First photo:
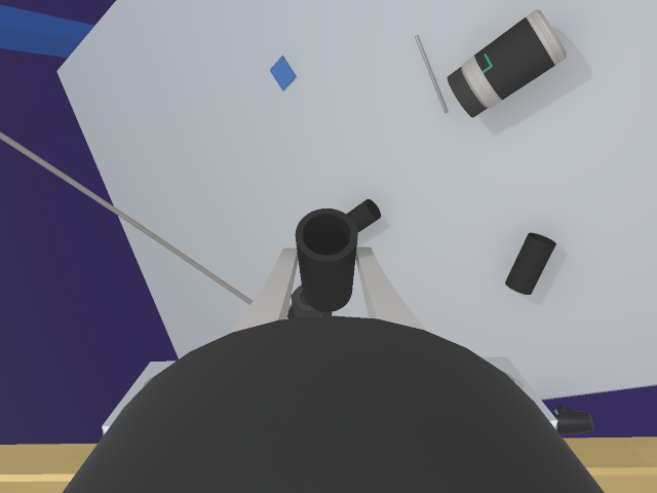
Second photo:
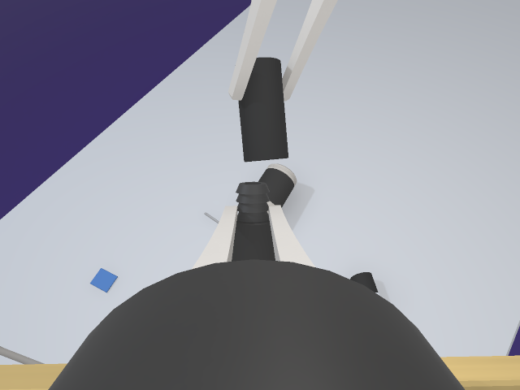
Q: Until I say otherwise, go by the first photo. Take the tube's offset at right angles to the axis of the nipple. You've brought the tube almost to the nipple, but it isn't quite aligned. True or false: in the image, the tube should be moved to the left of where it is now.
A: True
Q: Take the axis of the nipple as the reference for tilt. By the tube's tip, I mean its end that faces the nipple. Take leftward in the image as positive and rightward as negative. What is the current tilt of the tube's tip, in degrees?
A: -2°
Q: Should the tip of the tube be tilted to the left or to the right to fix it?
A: The tip should be tilted to the left.
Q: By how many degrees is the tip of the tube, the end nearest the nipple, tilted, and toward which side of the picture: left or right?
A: 2° to the right
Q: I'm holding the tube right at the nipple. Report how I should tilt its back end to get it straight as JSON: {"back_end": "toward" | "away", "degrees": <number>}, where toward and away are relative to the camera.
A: {"back_end": "toward", "degrees": 6}
